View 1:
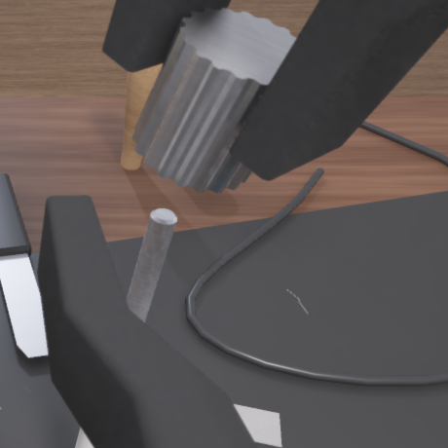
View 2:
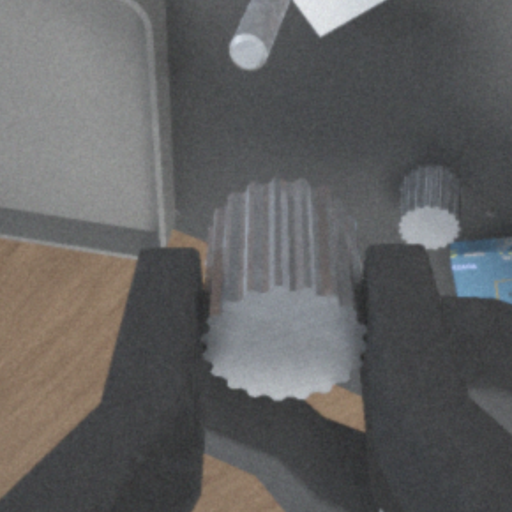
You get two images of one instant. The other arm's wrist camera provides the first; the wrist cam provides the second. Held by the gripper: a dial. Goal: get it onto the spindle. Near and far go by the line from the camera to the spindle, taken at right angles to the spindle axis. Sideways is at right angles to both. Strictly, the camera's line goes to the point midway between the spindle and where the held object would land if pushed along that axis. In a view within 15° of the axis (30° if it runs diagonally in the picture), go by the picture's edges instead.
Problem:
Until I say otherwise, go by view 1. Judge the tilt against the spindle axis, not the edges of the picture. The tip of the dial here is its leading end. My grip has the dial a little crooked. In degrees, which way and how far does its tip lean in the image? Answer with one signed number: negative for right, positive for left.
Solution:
10°

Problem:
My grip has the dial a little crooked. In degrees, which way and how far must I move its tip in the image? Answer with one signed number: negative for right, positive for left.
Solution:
-10°

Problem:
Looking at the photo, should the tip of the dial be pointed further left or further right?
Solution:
It should be pointed further right.

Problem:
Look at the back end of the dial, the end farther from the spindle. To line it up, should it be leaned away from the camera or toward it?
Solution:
Away

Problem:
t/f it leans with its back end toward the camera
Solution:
true

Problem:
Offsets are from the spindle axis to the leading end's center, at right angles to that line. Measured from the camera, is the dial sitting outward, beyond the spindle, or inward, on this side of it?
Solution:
Inward
